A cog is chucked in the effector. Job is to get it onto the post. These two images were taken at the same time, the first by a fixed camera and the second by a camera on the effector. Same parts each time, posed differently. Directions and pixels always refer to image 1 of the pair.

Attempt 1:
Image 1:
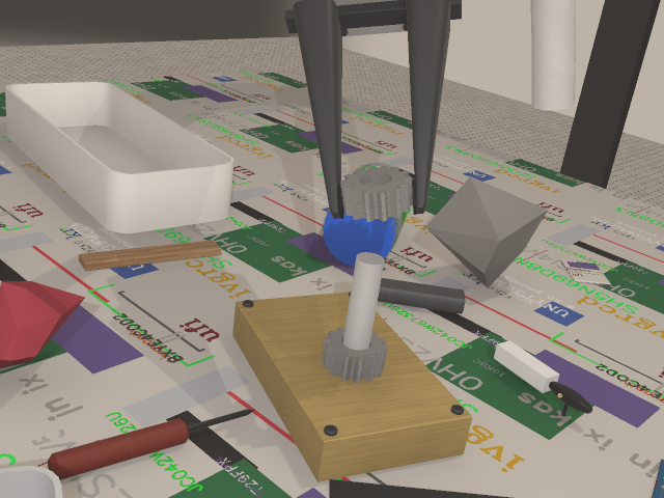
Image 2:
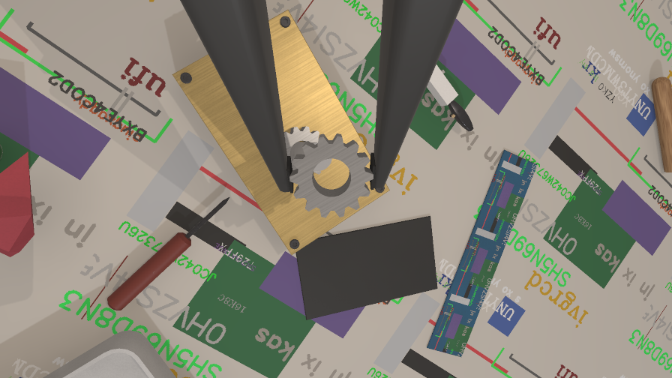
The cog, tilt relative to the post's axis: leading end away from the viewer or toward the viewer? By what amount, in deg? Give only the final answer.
Away, 5 degrees

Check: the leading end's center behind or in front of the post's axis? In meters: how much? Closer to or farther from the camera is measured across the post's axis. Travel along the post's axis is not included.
In front, 0.0049 m

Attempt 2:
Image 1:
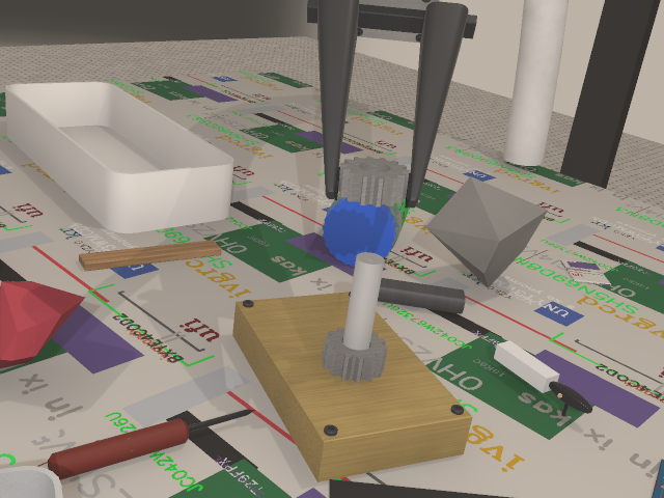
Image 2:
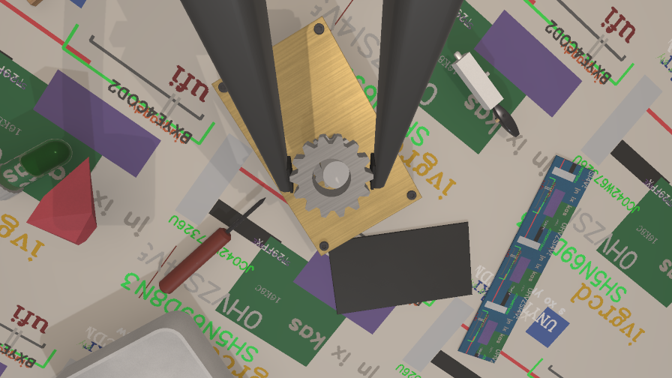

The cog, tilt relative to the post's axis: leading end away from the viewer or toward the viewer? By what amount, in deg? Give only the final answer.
Away, 1 degree

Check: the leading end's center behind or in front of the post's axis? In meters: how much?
Behind, 0.0065 m

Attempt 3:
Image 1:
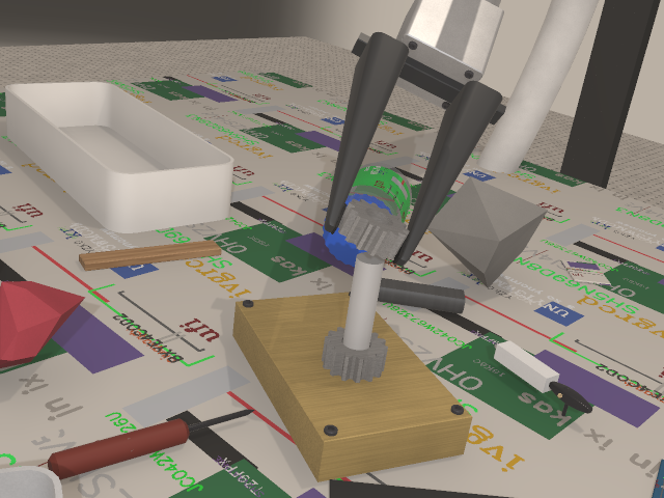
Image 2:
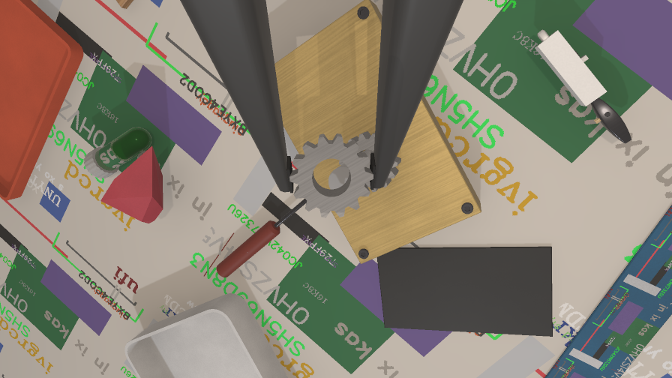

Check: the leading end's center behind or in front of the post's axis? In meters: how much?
Behind, 0.0058 m
